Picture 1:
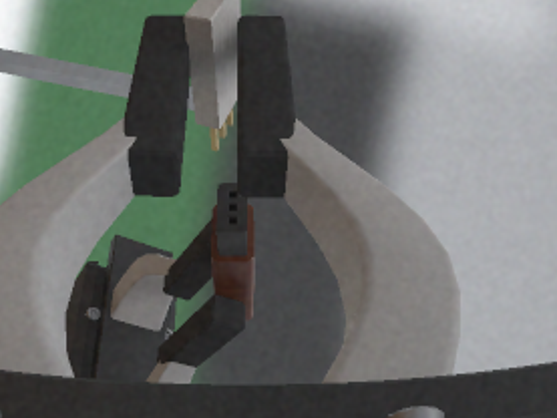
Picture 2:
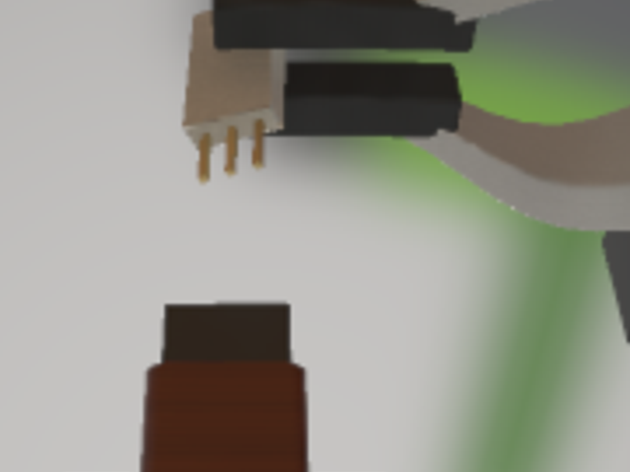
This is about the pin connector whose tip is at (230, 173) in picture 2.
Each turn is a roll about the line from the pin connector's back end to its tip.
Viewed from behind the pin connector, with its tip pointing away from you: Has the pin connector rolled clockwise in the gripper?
yes
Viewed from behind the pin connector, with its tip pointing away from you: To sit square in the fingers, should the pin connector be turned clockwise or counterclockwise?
counterclockwise
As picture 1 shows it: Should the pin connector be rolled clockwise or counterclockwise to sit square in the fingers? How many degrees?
counterclockwise, 21°
